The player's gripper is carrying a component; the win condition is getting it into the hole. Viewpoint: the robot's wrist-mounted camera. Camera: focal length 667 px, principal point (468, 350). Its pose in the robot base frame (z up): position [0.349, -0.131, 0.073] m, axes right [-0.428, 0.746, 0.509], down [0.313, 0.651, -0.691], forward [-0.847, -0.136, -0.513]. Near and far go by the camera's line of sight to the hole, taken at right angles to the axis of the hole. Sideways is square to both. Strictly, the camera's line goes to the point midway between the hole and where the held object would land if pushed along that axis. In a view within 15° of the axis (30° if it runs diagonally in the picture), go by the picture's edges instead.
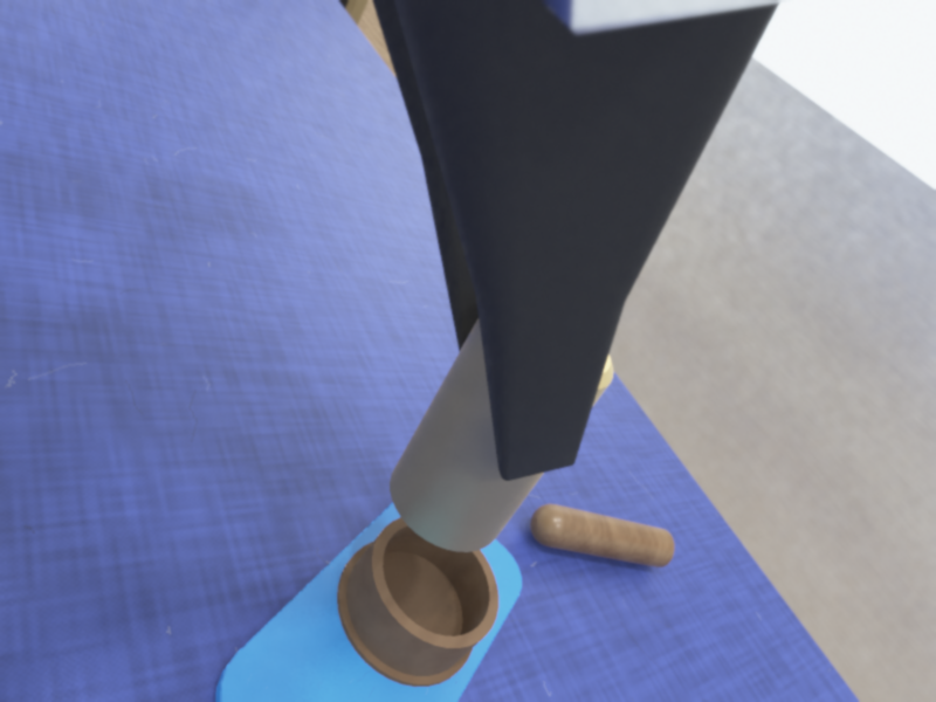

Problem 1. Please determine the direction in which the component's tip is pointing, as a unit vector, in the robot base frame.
[-0.01, 0.10, -0.99]

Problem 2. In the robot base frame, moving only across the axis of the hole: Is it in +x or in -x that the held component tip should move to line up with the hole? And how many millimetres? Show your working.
Move right ≈ 11.1 mm, along [0.03, 1.00, 0.00]
Move away from the camera ≈ -1.2 mm, along [-1.00, 0.03, 0.00]
x: 11.1 × 0.03 + -1.2 × -1.0 = 1.5 mm
=> 1.5 mm +x

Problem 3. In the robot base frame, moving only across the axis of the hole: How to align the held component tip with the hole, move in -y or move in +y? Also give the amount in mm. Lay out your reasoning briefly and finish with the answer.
Move right ≈ 11.1 mm, along [0.03, 1.00, 0.00]
Move away from the camera ≈ -1.2 mm, along [-1.00, 0.03, 0.00]
y: 11.1 × 1.0 + -1.2 × 0.03 = 11.1 mm
=> 11.1 mm +y

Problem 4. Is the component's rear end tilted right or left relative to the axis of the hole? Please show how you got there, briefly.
Tip at (443, 504)
20 mm back along its center line: (478, 451)
If it were straight, that would be at (485, 456)
The difference has a component of 8.6 px left
At about 4.26 px/mm, that's 8.6 / 4.26 = 2.0 mm
Its rear end leans asin(2.0 / 20) = 6° that way, so its tip points right
=> Left

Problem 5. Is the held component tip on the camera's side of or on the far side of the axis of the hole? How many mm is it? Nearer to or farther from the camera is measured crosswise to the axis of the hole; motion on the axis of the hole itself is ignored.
1.2 mm to the far side

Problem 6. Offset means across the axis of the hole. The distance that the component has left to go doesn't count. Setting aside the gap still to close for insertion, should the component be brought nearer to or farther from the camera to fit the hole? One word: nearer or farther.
nearer

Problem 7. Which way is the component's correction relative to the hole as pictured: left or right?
Right

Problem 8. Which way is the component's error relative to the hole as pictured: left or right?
Left

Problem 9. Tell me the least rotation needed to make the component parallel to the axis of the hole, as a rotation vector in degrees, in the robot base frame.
[-6, -1, 0]
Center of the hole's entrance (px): (437, 576)
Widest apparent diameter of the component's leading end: 106 px
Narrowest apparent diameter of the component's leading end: 73 px
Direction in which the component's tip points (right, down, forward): [-0.43, 0.75, 0.51]
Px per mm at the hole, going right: 3.9
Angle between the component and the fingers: 30°
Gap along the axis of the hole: 18.4 mm
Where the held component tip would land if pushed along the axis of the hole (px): (409, 544)
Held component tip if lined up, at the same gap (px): (473, 538)
